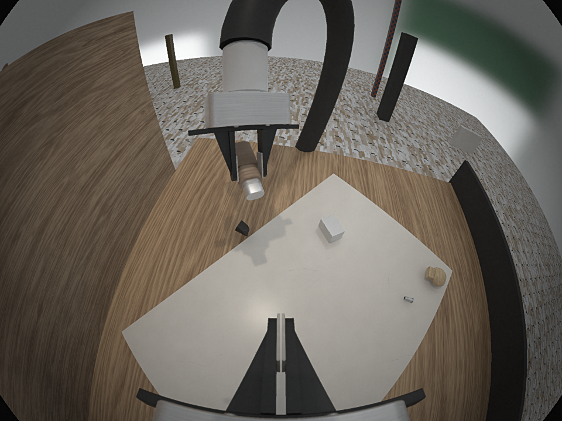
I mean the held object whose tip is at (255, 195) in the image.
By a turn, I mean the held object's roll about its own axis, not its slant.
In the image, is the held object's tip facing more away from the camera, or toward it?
Toward

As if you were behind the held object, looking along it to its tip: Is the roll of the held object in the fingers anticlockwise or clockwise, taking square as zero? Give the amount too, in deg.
Clockwise, 9°
